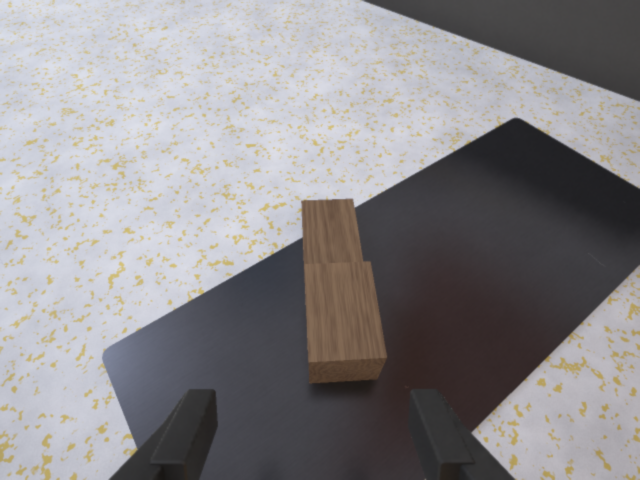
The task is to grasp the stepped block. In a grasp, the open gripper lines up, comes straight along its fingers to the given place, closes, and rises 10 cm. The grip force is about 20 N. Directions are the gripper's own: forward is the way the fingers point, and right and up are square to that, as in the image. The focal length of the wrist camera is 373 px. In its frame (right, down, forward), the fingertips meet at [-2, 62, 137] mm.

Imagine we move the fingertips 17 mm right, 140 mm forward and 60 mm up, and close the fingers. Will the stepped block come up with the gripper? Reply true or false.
false

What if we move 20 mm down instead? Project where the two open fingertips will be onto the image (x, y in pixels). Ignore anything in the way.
[220, 455] and [405, 454]

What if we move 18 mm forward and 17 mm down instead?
[230, 413] and [395, 413]

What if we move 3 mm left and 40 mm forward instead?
[232, 351] and [381, 351]

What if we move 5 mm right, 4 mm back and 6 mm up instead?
[228, 400] and [427, 400]

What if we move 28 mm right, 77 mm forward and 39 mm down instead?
[301, 378] and [419, 379]

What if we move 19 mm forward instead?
[229, 377] and [397, 377]
